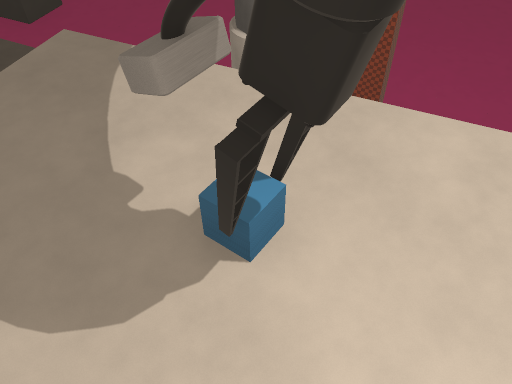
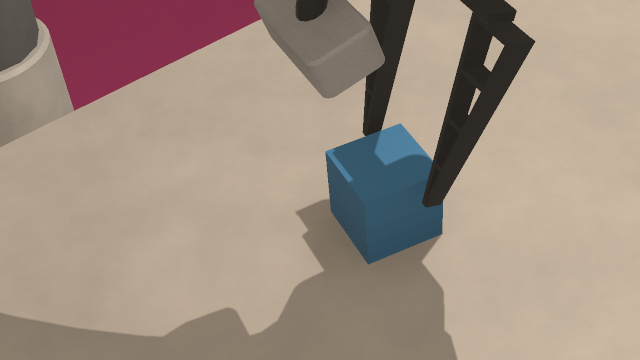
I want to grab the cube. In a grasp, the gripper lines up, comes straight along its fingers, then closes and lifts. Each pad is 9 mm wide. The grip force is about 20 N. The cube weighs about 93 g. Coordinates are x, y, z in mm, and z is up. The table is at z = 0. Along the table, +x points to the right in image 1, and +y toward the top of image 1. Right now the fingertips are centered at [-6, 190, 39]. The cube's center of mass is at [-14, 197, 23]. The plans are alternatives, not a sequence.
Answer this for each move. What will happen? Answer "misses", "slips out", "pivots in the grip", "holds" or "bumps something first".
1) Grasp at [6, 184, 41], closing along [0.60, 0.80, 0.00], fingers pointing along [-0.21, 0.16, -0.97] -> holds
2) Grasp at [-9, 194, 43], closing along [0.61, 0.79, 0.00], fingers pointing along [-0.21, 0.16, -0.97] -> holds
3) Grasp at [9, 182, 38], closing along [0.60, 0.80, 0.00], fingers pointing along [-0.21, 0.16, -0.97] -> slips out
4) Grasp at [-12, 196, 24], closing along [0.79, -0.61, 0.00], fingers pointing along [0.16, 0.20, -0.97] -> holds
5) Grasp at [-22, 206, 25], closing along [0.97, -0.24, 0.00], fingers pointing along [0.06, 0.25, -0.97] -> bumps something first
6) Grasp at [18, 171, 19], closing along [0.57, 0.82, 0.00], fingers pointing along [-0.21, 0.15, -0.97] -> misses
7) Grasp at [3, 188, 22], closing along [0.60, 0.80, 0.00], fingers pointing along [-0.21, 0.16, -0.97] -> holds
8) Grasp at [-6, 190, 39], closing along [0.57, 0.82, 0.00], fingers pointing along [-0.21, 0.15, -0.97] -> holds
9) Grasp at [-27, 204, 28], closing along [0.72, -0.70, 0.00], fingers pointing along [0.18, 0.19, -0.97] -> bumps something first
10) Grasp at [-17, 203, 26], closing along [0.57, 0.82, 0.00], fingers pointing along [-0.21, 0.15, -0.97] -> holds
